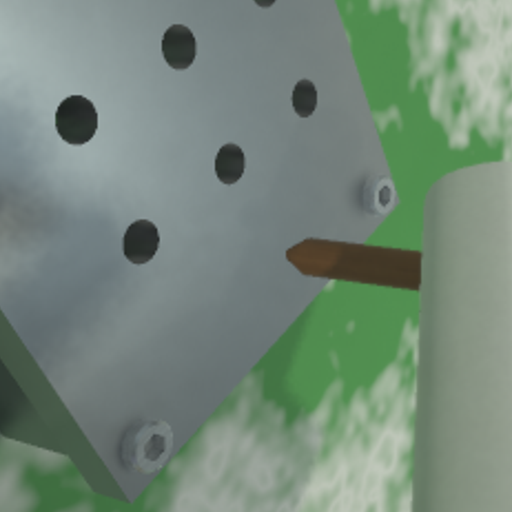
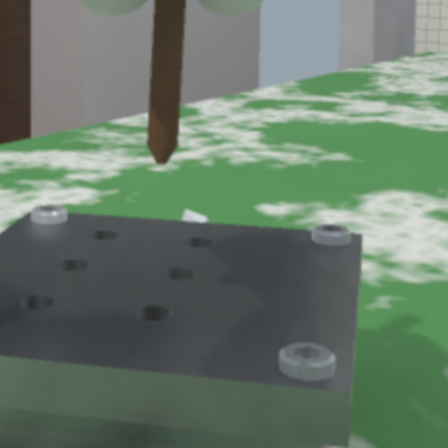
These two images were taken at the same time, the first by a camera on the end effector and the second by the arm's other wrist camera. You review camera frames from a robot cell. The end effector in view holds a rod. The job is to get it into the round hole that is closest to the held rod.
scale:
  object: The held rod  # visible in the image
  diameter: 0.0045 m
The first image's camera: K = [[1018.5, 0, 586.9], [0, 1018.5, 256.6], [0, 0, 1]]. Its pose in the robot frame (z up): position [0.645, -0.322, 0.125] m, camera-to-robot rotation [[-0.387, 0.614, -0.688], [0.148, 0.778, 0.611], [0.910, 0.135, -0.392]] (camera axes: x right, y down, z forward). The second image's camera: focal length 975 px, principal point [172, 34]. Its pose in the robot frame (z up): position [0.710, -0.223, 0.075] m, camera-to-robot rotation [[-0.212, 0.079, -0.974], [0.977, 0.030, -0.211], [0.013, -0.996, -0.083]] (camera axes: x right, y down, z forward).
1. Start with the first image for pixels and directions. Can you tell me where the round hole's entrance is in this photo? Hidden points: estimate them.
[141, 241]

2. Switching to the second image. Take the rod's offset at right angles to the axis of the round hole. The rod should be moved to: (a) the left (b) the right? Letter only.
a

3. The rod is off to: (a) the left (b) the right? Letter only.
b

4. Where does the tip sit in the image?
[161, 163]

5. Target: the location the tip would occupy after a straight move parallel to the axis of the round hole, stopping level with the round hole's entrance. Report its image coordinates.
[159, 307]

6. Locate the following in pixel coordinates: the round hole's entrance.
[152, 313]

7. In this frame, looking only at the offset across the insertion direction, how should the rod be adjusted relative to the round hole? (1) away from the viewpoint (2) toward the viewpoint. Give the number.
2

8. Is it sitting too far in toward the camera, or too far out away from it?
Too far out away from it

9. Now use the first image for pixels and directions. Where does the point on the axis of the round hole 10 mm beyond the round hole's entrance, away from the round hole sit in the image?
[202, 252]

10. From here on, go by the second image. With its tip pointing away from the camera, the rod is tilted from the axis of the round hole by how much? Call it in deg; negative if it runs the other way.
-4

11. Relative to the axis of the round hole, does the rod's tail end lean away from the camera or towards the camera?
Away

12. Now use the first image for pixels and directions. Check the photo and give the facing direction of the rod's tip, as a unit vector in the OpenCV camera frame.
[-0.94, -0.11, 0.32]

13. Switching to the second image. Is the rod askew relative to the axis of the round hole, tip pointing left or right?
Left

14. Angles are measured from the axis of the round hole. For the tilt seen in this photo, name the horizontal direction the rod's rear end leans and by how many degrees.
Right, 2°

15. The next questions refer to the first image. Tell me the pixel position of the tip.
[289, 254]

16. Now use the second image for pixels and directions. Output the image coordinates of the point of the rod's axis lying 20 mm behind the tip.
[168, 24]

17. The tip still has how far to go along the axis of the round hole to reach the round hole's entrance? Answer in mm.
21.1 mm

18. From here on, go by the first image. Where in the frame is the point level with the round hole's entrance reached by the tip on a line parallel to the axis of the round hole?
[156, 231]
